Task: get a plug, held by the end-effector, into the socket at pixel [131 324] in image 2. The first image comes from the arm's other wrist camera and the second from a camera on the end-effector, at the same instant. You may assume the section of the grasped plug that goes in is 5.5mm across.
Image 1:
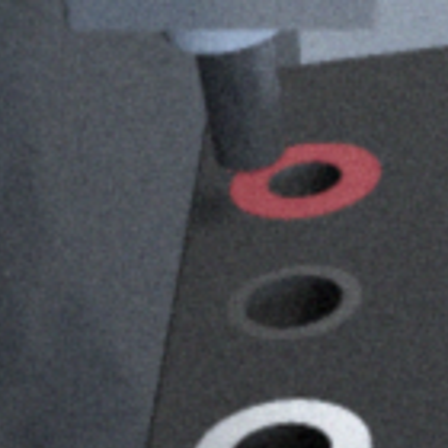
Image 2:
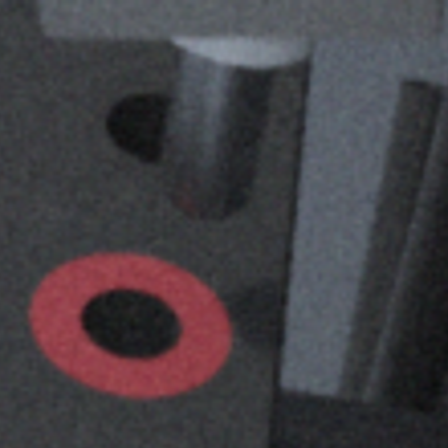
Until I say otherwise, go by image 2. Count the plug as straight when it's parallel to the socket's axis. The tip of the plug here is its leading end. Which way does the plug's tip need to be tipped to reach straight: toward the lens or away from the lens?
Away from the lens, by 6°.

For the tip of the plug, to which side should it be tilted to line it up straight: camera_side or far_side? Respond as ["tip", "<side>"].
["tip", "far_side"]

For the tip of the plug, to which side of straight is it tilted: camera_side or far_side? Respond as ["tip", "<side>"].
["tip", "camera_side"]

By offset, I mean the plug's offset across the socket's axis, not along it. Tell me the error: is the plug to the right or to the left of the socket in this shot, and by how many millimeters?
To the right, 3 millimeters

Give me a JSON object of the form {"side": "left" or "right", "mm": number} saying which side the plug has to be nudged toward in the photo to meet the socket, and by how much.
{"side": "left", "mm": 3}

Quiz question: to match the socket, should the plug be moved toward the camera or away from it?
Toward it
